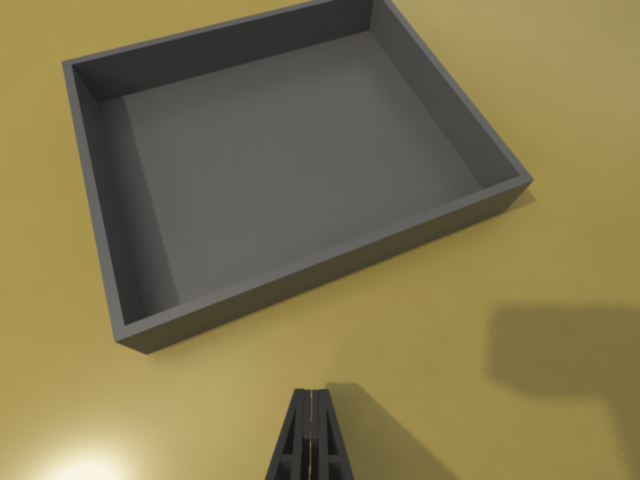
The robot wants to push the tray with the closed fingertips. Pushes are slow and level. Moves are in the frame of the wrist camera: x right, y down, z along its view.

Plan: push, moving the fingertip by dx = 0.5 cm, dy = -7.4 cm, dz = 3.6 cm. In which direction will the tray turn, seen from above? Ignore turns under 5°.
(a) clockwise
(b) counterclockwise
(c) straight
b

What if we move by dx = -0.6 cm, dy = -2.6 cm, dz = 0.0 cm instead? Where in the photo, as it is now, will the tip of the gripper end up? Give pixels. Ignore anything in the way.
[294, 332]
